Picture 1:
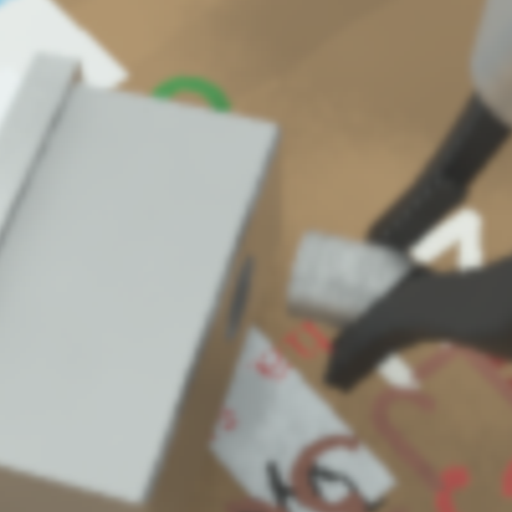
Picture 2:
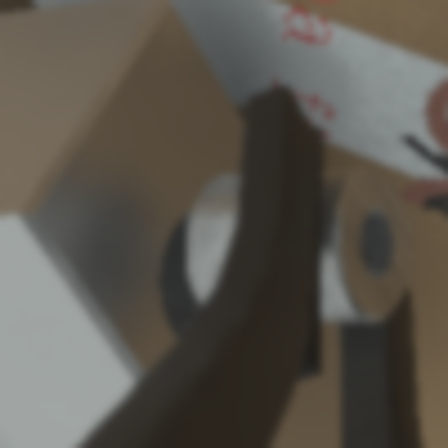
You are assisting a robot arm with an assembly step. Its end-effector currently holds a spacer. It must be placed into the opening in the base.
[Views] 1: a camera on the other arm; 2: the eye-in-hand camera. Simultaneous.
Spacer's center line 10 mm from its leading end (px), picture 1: [363, 289]
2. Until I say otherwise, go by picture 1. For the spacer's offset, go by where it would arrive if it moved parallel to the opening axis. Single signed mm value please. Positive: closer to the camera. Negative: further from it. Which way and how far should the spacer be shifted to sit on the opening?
1.9
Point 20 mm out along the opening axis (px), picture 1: [370, 331]
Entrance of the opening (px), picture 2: [202, 278]
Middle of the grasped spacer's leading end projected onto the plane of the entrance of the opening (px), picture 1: [251, 261]
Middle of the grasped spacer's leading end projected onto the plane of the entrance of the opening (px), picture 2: [169, 248]
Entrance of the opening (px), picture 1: [239, 298]
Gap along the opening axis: 7.4 mm
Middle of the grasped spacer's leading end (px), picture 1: [298, 272]
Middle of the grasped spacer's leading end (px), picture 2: [229, 246]
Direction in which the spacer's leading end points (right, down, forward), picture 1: [-0.95, -0.26, 0.18]
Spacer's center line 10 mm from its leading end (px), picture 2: [315, 244]
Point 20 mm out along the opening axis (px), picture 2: [369, 275]
